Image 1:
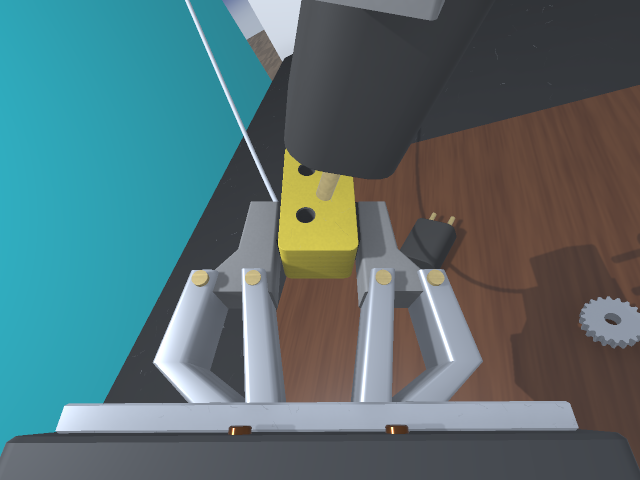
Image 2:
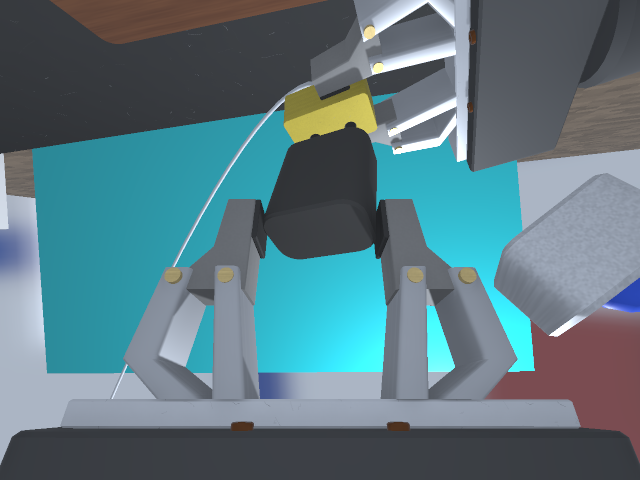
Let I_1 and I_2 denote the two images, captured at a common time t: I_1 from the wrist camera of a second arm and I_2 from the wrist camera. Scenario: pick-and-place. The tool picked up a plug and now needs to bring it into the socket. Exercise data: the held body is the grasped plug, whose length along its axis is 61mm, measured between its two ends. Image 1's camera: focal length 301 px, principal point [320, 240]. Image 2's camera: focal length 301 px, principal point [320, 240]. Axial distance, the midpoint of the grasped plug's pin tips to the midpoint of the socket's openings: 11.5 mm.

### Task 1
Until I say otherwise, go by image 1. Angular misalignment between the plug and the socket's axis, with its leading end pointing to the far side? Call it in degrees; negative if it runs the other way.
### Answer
-4
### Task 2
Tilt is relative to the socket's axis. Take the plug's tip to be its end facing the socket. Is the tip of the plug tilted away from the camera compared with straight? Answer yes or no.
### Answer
no
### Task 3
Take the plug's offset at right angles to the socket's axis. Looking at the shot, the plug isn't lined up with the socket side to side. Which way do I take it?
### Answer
Left
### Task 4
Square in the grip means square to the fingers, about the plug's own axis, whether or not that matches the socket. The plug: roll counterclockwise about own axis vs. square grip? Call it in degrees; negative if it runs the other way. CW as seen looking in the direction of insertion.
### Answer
+22
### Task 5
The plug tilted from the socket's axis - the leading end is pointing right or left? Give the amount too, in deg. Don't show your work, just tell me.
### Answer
14° left
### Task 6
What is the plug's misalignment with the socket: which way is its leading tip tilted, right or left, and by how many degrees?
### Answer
Left, 14 degrees
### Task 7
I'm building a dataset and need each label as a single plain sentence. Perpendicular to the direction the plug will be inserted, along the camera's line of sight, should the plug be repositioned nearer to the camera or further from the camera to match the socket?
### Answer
It should be repositioned further from the camera.
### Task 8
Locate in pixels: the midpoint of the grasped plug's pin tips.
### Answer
[322, 171]
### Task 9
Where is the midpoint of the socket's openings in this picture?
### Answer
[306, 191]
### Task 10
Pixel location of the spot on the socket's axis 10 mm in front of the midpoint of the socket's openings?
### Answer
[305, 169]
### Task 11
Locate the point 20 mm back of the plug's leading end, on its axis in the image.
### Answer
[343, 108]
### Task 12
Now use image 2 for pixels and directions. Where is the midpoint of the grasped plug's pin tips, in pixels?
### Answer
[335, 140]
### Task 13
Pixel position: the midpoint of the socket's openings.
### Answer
[332, 132]
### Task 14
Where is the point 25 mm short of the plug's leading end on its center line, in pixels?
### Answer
[329, 172]
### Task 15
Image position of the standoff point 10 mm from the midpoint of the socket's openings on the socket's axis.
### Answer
[333, 146]
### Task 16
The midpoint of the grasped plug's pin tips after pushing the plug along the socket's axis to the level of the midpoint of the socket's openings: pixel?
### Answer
[333, 123]
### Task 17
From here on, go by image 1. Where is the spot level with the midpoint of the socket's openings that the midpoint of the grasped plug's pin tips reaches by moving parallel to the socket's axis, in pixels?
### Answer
[322, 197]
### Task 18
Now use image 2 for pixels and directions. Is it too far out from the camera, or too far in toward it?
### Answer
Too far in toward the camera, 5.6 mm.
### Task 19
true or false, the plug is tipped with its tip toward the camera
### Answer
false
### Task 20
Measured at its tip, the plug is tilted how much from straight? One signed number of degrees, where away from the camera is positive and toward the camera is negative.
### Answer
+12°
